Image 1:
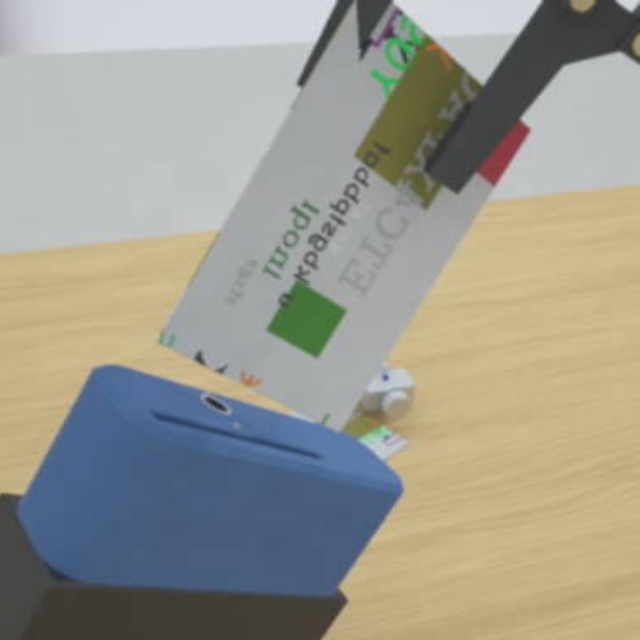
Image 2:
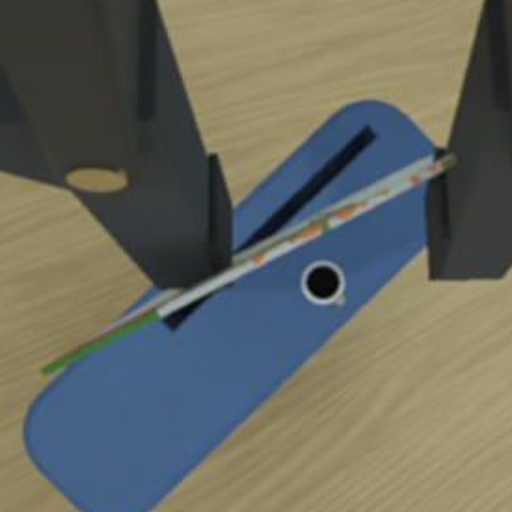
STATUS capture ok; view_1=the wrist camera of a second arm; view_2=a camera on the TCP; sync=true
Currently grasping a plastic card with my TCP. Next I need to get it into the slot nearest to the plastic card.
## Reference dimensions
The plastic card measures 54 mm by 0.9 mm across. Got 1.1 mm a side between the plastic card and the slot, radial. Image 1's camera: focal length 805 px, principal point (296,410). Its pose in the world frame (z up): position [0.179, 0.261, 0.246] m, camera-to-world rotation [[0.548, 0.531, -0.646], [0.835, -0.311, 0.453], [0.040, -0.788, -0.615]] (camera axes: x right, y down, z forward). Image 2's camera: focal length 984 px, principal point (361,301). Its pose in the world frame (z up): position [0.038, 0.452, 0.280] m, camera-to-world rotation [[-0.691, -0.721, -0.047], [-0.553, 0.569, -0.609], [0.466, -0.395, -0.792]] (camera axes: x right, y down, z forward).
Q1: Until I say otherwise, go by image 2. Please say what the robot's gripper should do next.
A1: Tilt the plastic card's back end 5° toward the top of the picture, pivoting on its tip. Turn it 16° counterclockwise, as seen from its back end. Shift the plastic card 4 mm left and 1 mm toward the top of the picture. Then guide it straight in.
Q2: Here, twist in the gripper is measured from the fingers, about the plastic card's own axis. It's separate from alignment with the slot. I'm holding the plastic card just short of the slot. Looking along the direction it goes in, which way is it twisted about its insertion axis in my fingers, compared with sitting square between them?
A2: Counterclockwise
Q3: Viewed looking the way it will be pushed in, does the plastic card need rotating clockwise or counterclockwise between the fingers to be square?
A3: clockwise
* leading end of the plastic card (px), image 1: (253,390)
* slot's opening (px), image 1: (246,437)
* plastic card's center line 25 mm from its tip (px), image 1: (309,299)
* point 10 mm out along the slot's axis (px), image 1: (268,403)
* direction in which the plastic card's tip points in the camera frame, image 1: [-0.52, 0.84, 0.15]
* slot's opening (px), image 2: (270,227)
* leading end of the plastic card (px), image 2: (292,229)
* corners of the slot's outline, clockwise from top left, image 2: (161,320), (367,124), (378,135), (172,332)
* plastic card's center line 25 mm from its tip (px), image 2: (290,232)
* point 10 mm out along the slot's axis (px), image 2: (268,224)
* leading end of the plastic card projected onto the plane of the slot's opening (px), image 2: (292,232)
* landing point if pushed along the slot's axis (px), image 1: (231,427)
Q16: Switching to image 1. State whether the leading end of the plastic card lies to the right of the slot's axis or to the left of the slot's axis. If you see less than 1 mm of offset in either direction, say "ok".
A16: left
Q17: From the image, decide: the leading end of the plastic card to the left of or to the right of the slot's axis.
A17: left
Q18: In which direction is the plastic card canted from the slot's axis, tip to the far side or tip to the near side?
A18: near side
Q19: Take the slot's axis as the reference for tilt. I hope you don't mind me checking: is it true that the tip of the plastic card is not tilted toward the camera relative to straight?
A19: No
